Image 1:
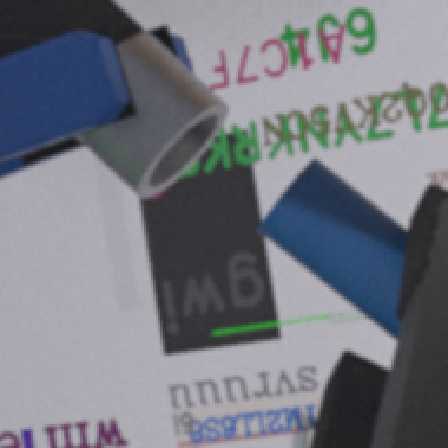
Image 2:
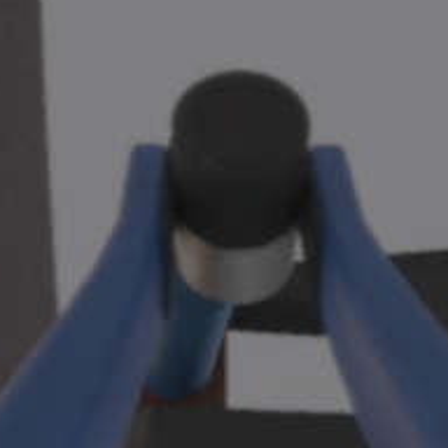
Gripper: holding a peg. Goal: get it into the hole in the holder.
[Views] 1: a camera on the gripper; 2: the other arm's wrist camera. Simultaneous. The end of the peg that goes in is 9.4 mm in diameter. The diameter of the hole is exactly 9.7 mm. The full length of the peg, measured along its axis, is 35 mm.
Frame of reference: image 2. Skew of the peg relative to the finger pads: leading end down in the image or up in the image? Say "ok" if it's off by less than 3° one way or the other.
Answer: up
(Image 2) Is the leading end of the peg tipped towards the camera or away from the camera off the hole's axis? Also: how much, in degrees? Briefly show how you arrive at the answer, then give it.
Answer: Leading end at (199, 277)
30 mm back along its center line: (174, 373)
If it were straight, that would be at (201, 382)
The difference has a component of 7.2 px away from the camera
At about 6.43 px/mm, that's 7.2 / 6.43 = 1.1 mm
Its rear end leans asin(1.1 / 30) = 2° that way, so its leading end points towards the camera
=> towards, 2°
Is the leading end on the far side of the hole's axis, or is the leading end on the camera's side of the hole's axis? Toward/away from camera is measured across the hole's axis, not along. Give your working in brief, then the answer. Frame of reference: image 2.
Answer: Image 2: leading end at (199, 277), hole at (235, 252)
Image 1: leading end at (286, 194), hole at (184, 150)
Let g be the gap along the axis, d the offset away from image 2's camera, and s the offset to the right in image 2
s ≈ -4.1 mm
In image 2 it looks 3.1 mm out along the axis: 0.51 g - 0.86 d - 0.03 s = 3.1
In image 1 it looks 10.5 mm out along the axis: 0.97 g - 0.09 d - 0.24 s = 10.5
Solving: g = 10.0 mm, d = 2.5 mm
=> far side
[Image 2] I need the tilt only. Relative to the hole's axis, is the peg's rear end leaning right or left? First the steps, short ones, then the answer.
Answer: Leading end at (199, 277)
30 mm back along its center line: (174, 373)
If it were straight, that would be at (201, 382)
The difference has a component of 26.3 px left
At about 7.13 px/mm, that's 26.3 / 7.13 = 3.7 mm
Its rear end leans asin(3.7 / 30) = 7° that way, so its leading end points right
=> left
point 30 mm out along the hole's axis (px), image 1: (403, 355)
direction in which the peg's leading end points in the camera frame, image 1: [-0.79, -0.61, 0.05]
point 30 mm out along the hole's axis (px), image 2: (231, 369)
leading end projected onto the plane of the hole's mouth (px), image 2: (198, 231)
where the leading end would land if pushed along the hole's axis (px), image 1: (215, 128)
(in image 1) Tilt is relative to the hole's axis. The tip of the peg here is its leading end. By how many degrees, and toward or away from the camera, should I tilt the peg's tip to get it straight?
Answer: 6 degrees, away from the camera.
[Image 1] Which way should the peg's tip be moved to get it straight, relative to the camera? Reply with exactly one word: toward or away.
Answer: away
